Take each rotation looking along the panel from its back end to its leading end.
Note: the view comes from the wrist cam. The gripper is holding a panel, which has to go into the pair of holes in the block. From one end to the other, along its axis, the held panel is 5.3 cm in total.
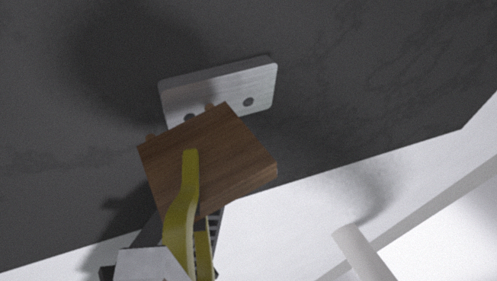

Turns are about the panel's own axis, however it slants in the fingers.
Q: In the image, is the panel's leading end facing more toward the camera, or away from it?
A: Away

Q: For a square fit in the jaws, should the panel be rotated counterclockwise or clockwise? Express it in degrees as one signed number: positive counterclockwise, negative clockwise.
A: -5
